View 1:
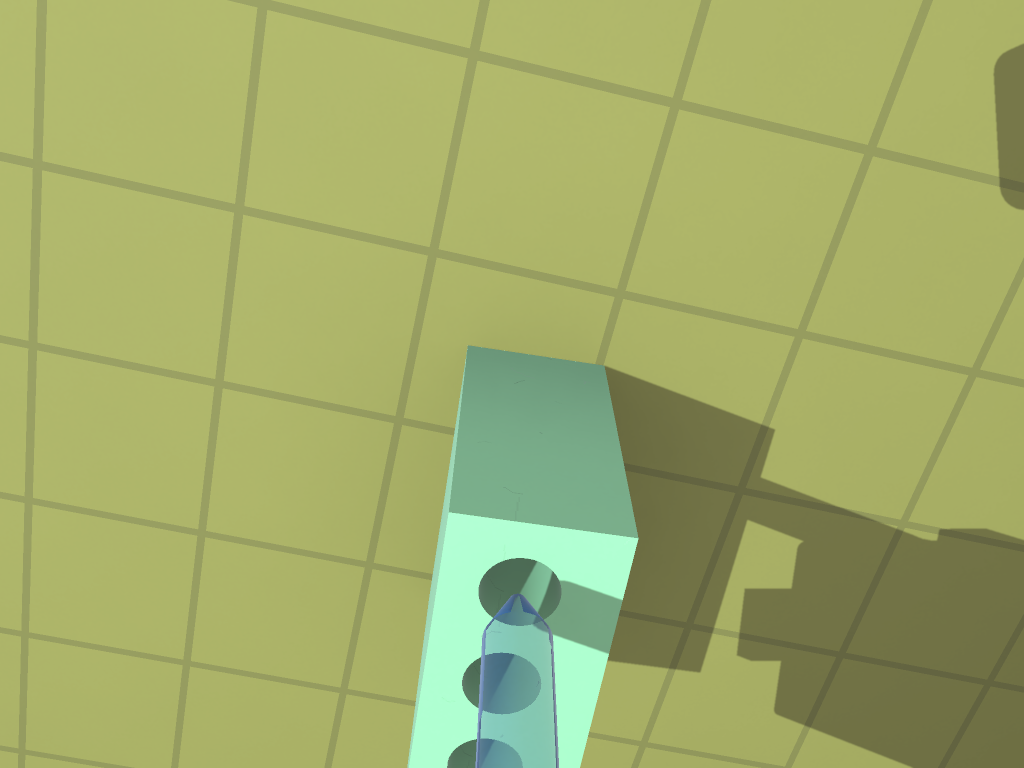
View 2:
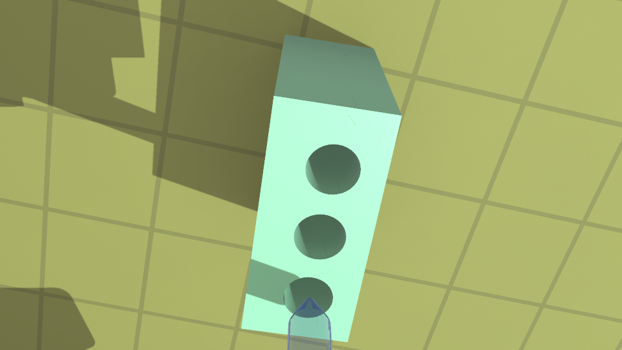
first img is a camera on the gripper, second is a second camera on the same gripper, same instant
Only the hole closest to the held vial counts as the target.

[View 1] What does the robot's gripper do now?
It's lined up and straight, so push it straight in.
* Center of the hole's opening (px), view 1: (519, 592)
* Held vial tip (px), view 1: (517, 600)
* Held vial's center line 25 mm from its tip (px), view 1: (517, 733)
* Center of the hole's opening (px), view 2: (308, 297)
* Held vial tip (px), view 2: (309, 301)
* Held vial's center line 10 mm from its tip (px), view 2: (309, 330)
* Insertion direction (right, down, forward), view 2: [0.00, -0.43, 0.90]
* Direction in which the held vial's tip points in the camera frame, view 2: [0.00, -0.43, 0.90]
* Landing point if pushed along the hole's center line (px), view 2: (309, 297)
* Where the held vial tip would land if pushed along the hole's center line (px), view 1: (517, 593)
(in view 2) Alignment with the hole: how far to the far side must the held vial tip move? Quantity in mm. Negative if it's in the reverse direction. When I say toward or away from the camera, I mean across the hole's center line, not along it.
+0.1
